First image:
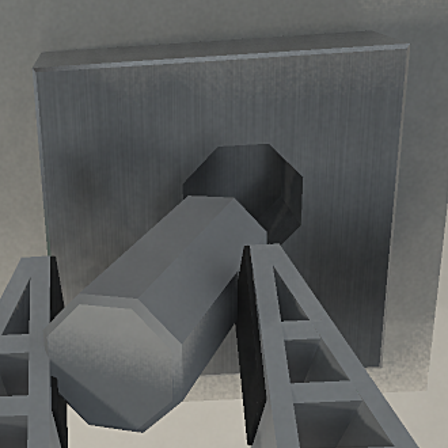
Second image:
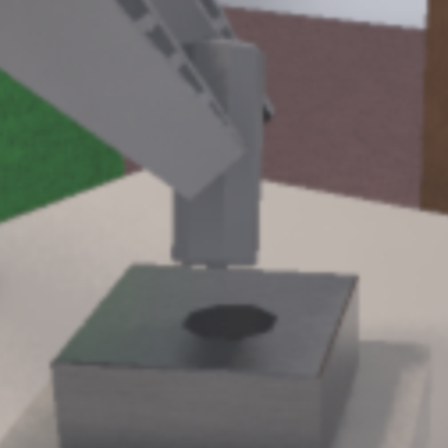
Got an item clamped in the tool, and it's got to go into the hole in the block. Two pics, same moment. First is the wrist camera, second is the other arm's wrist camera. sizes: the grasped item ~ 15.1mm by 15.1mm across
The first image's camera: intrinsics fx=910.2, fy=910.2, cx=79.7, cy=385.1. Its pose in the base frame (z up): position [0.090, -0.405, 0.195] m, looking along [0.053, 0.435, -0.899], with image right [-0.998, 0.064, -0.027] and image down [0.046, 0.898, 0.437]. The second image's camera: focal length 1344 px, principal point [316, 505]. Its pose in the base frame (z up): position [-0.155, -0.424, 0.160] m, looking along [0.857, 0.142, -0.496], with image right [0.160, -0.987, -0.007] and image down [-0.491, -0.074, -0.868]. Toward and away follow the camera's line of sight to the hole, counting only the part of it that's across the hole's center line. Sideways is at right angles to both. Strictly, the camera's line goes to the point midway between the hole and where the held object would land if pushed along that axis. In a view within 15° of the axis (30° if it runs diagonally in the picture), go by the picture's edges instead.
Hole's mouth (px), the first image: [242, 204]
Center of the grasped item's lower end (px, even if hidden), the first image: [212, 249]
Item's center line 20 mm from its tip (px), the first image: [166, 302]
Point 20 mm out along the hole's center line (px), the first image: [263, 246]
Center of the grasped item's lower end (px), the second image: [214, 265]
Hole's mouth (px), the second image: [229, 321]
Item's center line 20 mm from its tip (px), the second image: [218, 153]
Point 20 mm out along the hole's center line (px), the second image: [225, 215]
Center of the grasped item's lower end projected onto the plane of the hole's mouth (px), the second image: [216, 310]
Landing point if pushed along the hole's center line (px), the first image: [206, 231]
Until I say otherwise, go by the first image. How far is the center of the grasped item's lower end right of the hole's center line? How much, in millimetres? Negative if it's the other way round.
-6
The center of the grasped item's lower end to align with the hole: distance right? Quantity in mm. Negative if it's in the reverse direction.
+6
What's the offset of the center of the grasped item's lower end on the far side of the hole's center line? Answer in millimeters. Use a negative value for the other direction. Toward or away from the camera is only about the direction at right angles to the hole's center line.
+1
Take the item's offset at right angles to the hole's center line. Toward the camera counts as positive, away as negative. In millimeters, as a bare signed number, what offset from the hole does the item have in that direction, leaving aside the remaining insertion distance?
-1
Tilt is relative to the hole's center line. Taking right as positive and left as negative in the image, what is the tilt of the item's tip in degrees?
20°
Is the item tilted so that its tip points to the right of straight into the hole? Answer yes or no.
yes
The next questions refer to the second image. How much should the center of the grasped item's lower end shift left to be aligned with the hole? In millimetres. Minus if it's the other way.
-2
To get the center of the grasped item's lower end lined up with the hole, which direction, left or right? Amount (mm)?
Right, 2 mm
